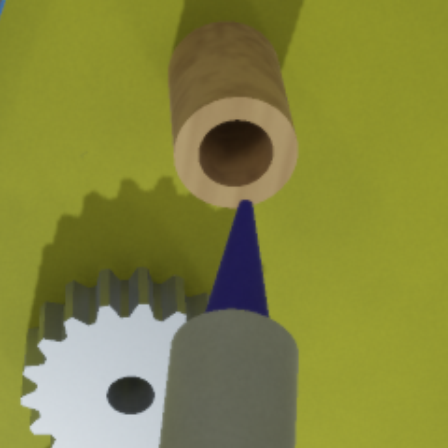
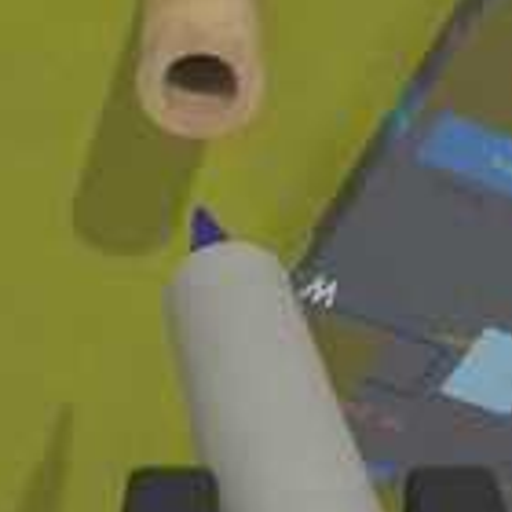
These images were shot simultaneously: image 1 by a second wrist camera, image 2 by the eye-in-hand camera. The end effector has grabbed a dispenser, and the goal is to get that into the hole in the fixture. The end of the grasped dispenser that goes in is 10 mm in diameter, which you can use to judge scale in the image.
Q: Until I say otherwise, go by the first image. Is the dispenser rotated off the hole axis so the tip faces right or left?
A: right

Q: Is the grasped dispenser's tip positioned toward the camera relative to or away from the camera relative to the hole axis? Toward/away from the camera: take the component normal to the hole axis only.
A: toward

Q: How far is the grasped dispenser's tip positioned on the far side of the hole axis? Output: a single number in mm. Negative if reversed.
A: -5.2

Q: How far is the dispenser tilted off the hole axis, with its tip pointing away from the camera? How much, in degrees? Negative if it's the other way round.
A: -13

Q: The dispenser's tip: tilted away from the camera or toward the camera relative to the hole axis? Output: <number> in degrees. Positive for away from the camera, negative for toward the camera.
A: -13

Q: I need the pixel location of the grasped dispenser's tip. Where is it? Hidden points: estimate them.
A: (245, 204)

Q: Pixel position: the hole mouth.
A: (235, 153)

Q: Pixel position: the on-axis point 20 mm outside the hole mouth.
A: (245, 217)

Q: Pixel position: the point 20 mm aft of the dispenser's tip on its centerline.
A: (237, 309)

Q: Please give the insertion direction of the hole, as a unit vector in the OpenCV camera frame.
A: [0.00, -0.55, 0.83]

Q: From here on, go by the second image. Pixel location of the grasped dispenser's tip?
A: (200, 213)

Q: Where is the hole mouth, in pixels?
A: (200, 86)

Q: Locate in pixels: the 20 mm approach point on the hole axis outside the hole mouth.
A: (198, 161)

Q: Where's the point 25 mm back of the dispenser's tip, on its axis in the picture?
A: (224, 291)

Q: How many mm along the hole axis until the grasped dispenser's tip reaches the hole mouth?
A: 25.5 mm

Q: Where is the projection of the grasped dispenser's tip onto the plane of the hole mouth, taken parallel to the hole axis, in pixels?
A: (201, 114)

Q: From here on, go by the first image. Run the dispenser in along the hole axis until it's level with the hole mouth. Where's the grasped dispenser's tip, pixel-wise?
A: (233, 123)

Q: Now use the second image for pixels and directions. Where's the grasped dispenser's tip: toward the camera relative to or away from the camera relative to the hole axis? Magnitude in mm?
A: 5.2 mm away

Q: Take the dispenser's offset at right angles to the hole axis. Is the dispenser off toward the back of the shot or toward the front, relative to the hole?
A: Toward the back

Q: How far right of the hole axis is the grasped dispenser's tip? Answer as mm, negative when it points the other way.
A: 0.4

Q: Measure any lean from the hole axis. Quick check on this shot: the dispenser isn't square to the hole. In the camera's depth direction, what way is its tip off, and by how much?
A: Away from the camera, 14°
